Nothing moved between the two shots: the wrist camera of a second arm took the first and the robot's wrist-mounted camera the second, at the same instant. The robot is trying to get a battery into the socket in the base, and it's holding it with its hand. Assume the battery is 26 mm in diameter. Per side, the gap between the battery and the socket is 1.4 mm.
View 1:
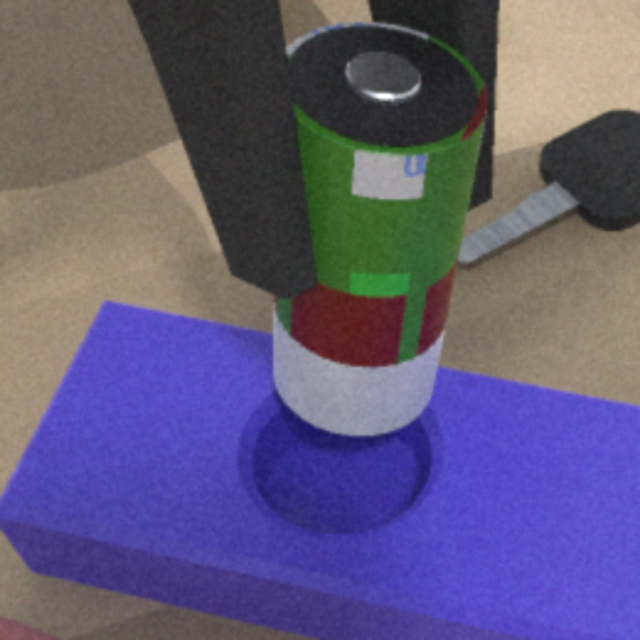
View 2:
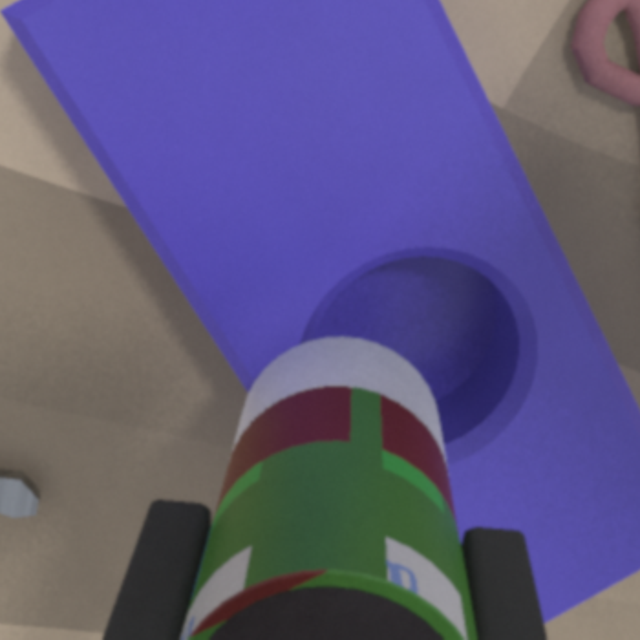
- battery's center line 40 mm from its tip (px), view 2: (330, 633)
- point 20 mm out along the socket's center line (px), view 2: (457, 443)
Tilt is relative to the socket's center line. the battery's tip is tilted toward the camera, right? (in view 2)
no
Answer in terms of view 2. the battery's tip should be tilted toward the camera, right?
yes
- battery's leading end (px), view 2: (340, 429)
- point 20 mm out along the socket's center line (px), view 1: (326, 365)
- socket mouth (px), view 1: (340, 450)
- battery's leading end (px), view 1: (354, 375)
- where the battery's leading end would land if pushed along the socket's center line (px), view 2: (338, 420)
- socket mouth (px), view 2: (419, 363)
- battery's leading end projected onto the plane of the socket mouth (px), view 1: (355, 383)
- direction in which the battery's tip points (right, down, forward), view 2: [0.00, -0.20, 0.98]
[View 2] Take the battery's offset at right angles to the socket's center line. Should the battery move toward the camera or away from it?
toward
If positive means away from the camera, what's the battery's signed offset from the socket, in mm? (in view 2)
+3.9 mm
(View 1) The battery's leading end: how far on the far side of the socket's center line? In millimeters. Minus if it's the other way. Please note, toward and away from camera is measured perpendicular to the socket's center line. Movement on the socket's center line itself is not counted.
12.8
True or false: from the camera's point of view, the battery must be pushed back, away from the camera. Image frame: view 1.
False
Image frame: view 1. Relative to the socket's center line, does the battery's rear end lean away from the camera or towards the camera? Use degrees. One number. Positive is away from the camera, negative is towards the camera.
2
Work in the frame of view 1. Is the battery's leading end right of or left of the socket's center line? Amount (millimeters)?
right, 3.9 mm
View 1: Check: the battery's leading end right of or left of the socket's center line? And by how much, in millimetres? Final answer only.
right, 3.9 mm
